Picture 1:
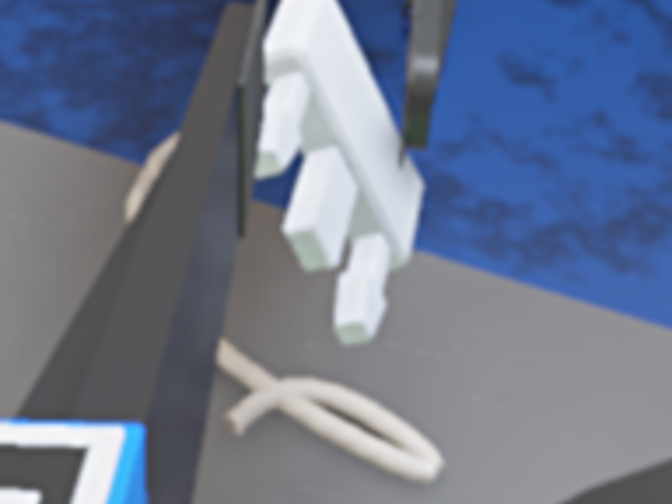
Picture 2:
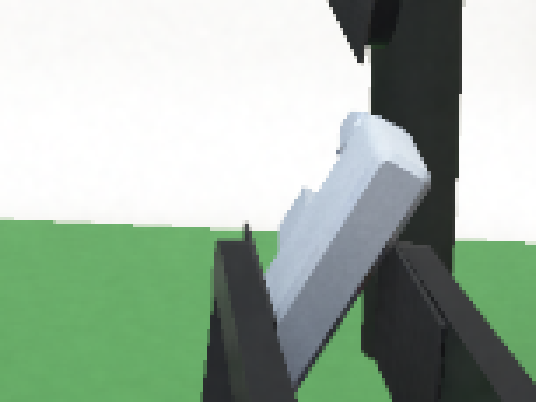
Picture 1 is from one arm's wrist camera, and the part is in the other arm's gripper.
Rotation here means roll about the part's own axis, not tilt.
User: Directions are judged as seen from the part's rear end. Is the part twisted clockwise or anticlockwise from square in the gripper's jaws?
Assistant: Clockwise
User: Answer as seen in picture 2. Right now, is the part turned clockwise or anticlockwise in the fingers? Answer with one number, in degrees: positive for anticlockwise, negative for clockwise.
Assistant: -28
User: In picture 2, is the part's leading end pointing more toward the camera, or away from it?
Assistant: Away
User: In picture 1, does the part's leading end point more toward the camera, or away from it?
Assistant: Toward
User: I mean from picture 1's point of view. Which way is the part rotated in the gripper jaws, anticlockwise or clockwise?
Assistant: Anticlockwise
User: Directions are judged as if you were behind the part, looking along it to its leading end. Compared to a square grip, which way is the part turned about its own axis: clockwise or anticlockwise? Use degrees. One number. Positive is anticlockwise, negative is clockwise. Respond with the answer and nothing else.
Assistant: -28
